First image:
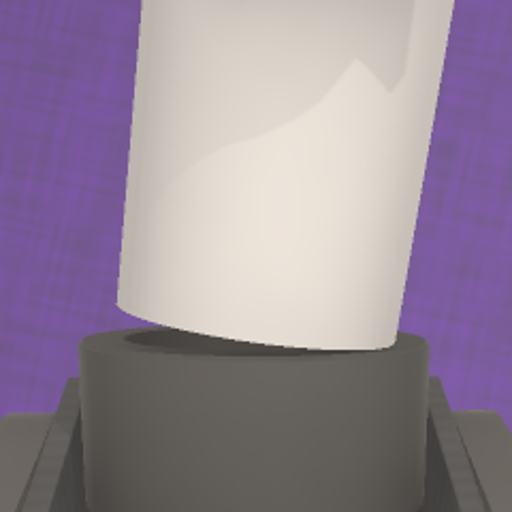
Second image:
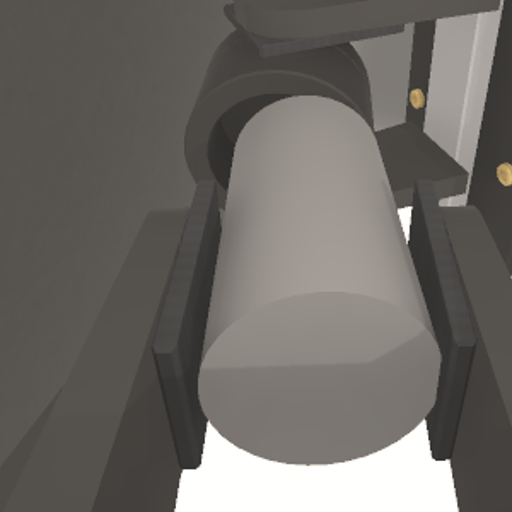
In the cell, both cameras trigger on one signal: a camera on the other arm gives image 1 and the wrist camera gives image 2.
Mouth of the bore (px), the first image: [257, 336]
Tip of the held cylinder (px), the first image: [258, 319]
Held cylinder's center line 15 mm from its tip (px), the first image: [280, 149]
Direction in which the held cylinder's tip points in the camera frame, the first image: [-0.15, 0.96, 0.24]
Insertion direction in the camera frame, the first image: [-0.01, 0.98, 0.18]
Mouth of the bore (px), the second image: [281, 157]
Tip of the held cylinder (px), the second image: [307, 163]
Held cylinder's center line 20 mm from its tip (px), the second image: [311, 228]
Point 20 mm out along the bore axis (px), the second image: [271, 234]
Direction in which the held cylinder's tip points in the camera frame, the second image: [-0.10, -0.50, 0.86]
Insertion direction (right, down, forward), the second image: [-0.03, -0.61, 0.79]
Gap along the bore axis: 0.20 cm
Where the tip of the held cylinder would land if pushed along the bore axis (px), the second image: [307, 157]
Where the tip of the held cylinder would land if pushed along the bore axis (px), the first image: [258, 341]
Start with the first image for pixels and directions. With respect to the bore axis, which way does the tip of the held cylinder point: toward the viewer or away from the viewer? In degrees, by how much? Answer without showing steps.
4 degrees away
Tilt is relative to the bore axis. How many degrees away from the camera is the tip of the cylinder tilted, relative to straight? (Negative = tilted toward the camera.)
4°
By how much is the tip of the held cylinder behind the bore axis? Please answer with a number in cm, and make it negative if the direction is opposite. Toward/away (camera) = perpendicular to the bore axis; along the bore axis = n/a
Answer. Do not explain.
-0.47
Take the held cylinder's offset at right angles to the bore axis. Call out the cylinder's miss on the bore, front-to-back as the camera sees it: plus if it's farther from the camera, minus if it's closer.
-4.7 mm
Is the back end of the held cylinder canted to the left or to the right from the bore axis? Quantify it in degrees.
8 degrees right
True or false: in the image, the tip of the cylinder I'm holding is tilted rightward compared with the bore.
False
